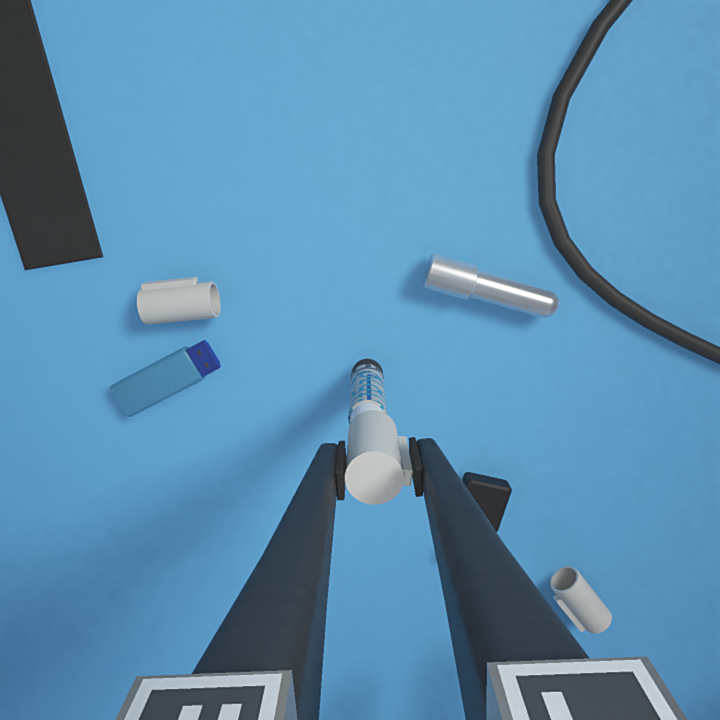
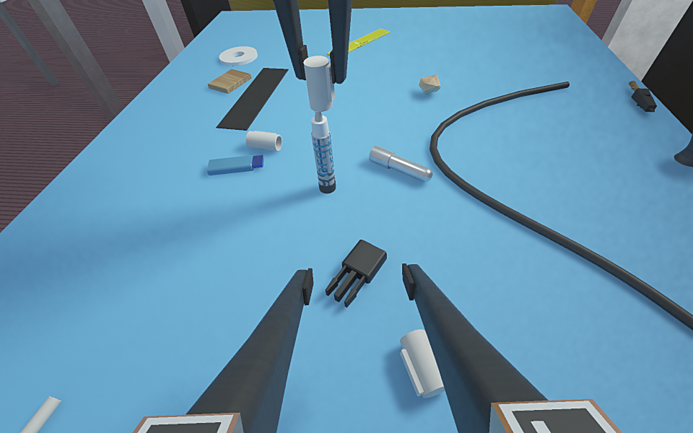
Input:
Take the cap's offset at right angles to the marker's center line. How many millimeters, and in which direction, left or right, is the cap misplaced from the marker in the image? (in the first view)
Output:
1.5 mm, right

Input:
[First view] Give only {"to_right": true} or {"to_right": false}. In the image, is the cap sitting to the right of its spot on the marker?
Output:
{"to_right": true}

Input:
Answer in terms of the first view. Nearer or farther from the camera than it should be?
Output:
nearer
